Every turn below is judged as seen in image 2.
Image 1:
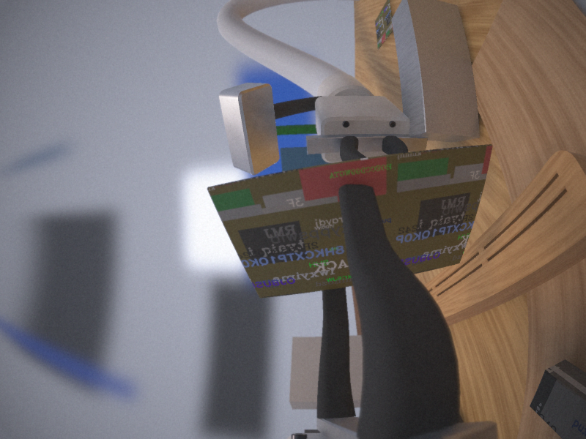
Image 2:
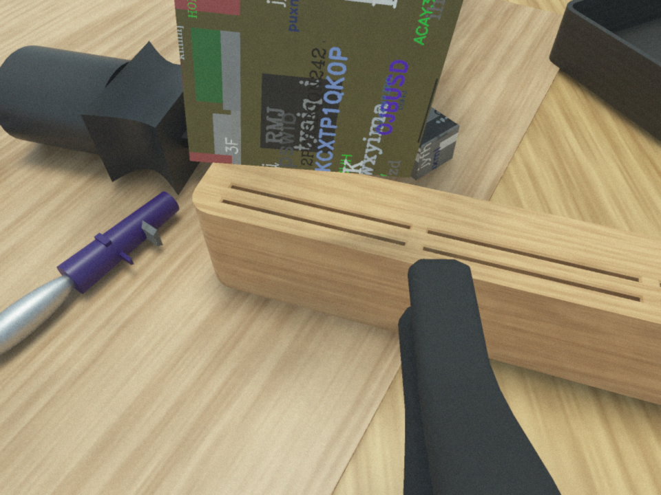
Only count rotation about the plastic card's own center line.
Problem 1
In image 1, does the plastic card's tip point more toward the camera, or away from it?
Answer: Away

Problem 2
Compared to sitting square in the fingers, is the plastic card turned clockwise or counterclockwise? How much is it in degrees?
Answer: Counterclockwise, 10°

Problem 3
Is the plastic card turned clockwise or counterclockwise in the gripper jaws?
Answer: Counterclockwise
